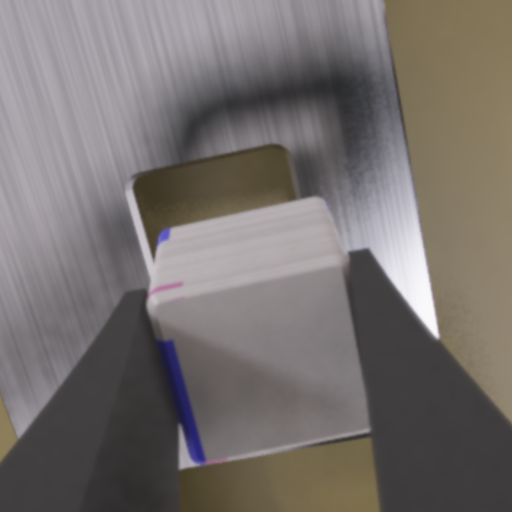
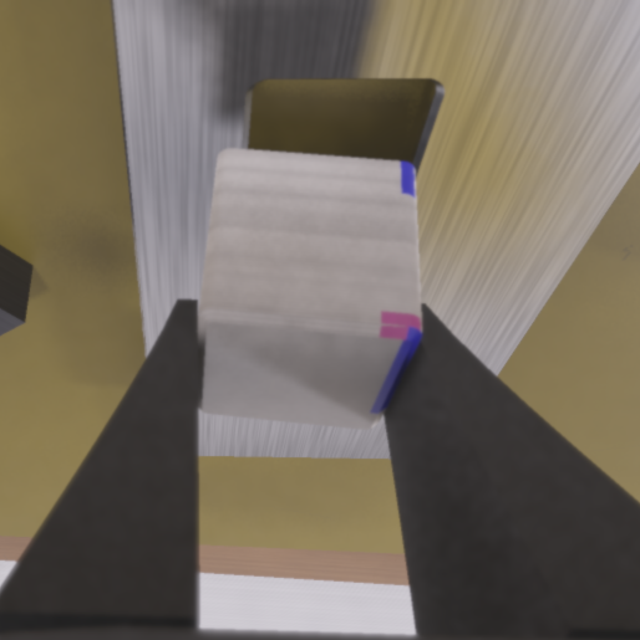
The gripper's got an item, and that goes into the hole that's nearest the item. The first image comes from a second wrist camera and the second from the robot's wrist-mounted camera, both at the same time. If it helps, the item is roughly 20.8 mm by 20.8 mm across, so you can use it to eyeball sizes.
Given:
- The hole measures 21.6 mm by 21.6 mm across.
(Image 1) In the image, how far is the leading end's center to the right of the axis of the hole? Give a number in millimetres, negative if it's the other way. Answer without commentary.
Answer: 6
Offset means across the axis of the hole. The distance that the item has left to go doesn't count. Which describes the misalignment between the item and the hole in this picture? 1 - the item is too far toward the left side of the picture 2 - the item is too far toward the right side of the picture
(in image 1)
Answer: 2
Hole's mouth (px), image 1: (224, 238)
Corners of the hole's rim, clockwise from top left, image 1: (127, 180), (284, 146), (316, 294), (169, 322)
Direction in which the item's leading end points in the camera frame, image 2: [0.12, -0.86, 0.49]
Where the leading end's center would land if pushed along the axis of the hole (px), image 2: (298, 134)
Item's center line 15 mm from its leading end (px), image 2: (299, 321)
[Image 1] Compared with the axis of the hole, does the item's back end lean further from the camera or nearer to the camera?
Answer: Nearer
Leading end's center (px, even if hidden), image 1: (257, 288)
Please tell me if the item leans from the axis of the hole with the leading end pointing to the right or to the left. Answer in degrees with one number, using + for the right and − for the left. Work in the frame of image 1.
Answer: -4.8
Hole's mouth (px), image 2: (332, 152)
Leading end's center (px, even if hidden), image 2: (304, 214)
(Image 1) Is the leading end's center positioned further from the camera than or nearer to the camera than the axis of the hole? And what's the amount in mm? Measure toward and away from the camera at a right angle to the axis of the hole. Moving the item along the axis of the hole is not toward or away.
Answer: 1 mm further
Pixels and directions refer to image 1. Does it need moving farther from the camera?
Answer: No.
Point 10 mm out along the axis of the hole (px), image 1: (217, 265)
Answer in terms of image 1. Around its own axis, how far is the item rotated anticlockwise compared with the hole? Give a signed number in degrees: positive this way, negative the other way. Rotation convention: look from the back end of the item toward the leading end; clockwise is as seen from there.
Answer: -0.9
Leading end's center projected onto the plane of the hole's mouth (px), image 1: (262, 252)
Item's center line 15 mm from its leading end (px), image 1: (263, 338)
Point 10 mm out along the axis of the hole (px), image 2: (338, 212)
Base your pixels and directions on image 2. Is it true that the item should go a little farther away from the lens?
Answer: Yes
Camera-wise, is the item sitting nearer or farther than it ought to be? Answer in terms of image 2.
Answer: nearer
